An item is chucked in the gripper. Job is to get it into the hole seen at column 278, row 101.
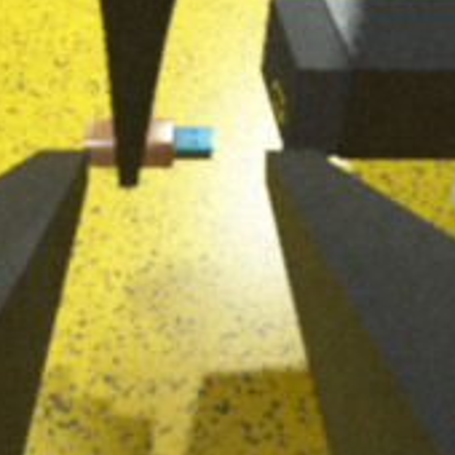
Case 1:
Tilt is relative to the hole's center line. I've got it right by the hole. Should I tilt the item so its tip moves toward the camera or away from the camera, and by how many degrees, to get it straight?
Tip away from the camera, 6°
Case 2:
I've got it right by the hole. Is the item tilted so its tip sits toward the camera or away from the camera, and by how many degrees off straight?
Tip toward the camera, 6°
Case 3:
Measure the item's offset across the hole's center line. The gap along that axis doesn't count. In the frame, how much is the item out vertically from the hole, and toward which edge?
12.7 mm, toward the bottom edge
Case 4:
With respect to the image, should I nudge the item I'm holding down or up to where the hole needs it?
up
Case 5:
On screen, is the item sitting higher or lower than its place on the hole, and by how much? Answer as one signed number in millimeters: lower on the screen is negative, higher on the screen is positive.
-12.7 mm
